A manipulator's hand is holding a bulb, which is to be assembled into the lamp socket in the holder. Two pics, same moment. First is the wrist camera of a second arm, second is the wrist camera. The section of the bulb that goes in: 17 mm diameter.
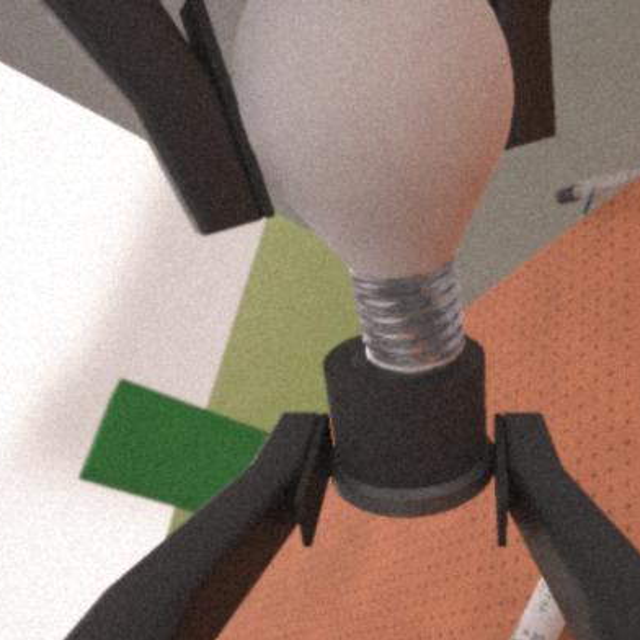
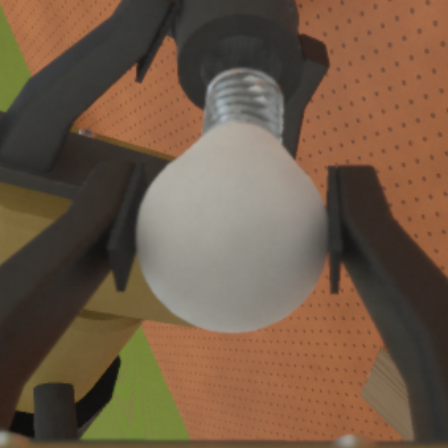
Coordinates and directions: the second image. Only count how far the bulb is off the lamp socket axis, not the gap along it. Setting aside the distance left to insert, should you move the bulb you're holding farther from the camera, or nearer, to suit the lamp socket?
Nearer

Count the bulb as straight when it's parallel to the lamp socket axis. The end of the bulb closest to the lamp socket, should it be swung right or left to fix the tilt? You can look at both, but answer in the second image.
It should be swung left.

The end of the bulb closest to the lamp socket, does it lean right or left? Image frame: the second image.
It leans right.

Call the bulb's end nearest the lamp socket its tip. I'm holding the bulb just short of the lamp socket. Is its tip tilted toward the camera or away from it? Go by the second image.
Toward the camera.

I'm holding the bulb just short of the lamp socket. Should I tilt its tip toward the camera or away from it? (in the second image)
Away from the camera.
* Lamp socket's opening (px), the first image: (404, 356)
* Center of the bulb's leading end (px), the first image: (416, 347)
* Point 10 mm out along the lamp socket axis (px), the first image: (399, 301)
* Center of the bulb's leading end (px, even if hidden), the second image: (245, 94)
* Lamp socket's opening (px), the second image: (241, 70)
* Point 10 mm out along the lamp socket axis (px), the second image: (244, 98)
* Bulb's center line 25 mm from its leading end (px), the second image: (238, 181)
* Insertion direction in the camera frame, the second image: [-0.14, -0.71, 0.69]
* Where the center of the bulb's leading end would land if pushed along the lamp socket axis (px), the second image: (244, 86)
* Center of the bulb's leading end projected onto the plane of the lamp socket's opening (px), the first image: (417, 364)

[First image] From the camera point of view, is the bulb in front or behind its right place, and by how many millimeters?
In front, 3.7 mm

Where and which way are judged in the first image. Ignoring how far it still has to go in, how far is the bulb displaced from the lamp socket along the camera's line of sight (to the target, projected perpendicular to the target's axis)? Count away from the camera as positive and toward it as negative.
-3.7 mm

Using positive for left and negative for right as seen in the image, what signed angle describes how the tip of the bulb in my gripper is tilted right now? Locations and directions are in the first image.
-4°

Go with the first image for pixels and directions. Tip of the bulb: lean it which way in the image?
Left
